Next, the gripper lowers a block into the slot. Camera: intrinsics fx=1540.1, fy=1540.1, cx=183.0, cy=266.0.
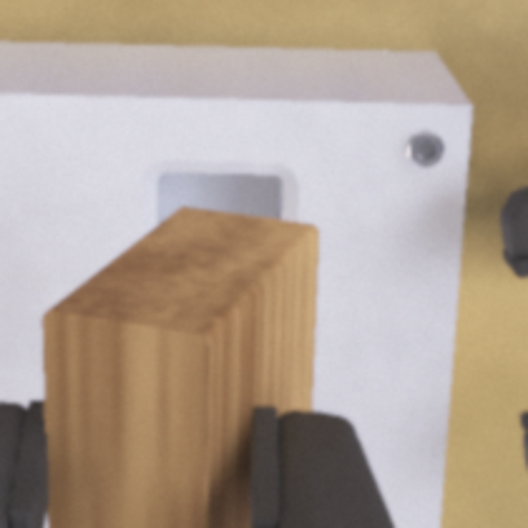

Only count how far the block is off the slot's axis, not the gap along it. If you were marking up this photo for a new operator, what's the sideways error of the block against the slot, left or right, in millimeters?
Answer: Right, 3.3 mm

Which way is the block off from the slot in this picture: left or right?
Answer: right

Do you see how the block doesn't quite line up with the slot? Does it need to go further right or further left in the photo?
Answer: It needs to go further left.

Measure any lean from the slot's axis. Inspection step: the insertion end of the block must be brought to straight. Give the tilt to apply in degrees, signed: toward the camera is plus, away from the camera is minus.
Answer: -3°

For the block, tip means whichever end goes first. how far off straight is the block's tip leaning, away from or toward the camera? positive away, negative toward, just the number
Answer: -3°

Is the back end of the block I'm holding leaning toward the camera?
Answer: No.

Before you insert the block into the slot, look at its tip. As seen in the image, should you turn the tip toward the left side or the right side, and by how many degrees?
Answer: The left side, 20 degrees

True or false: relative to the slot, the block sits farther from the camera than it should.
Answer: False

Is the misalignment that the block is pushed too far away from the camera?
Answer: No
